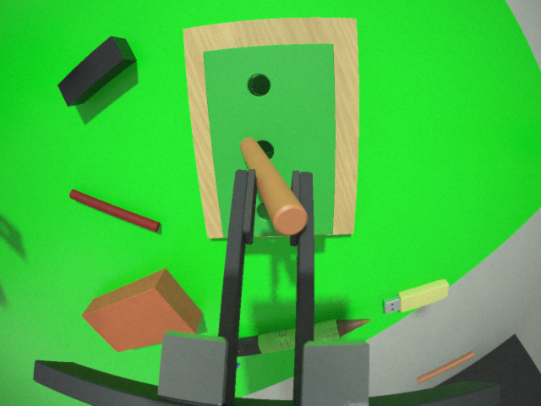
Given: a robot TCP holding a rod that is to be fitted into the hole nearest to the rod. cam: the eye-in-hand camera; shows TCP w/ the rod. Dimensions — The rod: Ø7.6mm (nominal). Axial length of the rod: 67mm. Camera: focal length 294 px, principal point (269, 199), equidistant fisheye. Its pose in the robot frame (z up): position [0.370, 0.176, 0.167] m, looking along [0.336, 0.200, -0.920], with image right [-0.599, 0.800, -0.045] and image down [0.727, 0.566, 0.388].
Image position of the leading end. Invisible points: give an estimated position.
(248, 145)
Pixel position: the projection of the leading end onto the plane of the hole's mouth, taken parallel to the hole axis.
(248, 145)
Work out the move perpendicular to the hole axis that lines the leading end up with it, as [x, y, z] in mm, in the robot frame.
[-1.4, 6.4, 0.0]
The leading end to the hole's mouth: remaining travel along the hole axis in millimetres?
Hard to tell when looking along the axis: about 0 to 9 mm. A look from the side would settle it.
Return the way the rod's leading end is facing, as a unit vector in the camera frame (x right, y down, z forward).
[-0.20, -0.41, 0.89]
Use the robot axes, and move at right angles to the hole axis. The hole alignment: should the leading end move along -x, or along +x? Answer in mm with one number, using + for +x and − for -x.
-1
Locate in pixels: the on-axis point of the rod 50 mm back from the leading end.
(274, 191)
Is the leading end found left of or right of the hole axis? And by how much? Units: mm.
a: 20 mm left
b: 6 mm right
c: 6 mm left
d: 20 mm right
c
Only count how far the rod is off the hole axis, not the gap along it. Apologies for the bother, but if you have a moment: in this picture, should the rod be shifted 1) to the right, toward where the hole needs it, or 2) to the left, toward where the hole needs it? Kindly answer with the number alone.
1
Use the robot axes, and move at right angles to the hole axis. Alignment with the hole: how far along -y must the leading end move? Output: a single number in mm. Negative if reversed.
-6
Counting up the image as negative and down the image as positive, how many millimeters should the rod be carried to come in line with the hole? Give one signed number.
+3 mm
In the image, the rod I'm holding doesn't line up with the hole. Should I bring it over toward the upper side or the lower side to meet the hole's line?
lower
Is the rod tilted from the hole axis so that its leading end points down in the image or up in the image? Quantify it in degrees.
Up, 2 degrees
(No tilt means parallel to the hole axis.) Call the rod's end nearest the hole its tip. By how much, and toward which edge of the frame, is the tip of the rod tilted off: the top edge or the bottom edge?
2° toward the top edge
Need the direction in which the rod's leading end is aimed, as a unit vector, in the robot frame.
[0.12, -0.21, -0.97]
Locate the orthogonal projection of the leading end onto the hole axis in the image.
(262, 152)
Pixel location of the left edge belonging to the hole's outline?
(252, 151)
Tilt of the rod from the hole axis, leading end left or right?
Left
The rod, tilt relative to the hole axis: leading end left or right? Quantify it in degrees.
Left, 14 degrees
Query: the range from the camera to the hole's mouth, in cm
12.5 cm
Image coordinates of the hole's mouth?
(263, 151)
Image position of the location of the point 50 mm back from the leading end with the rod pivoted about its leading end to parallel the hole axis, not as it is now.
(227, 187)
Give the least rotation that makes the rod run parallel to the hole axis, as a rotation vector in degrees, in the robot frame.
[12, 7, 0]
